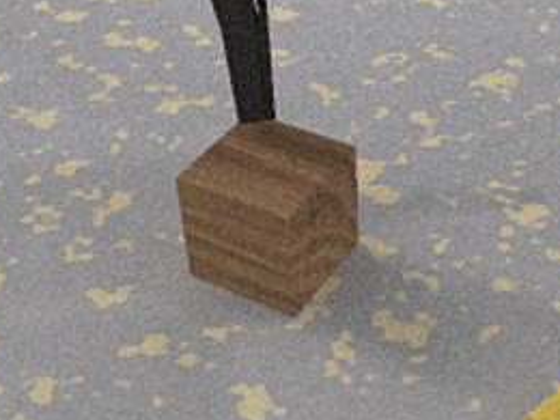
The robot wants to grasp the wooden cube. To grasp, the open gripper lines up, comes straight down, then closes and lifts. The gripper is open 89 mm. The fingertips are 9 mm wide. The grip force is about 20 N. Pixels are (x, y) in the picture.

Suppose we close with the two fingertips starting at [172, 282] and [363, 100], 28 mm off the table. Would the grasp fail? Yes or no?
No
